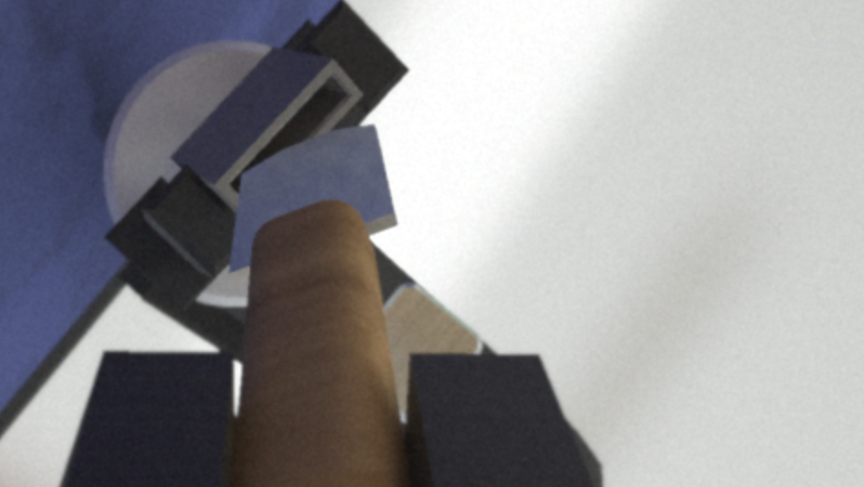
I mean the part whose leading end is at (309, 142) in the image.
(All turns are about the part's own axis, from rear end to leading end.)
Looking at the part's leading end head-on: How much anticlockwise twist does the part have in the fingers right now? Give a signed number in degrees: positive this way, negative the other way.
-22
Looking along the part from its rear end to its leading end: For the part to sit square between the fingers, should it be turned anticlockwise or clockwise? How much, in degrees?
clockwise, 22 degrees
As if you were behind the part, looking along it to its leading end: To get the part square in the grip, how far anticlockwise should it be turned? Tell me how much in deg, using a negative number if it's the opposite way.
-22
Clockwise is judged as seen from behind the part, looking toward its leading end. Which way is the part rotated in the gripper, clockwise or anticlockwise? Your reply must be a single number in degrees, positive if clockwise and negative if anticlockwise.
-22
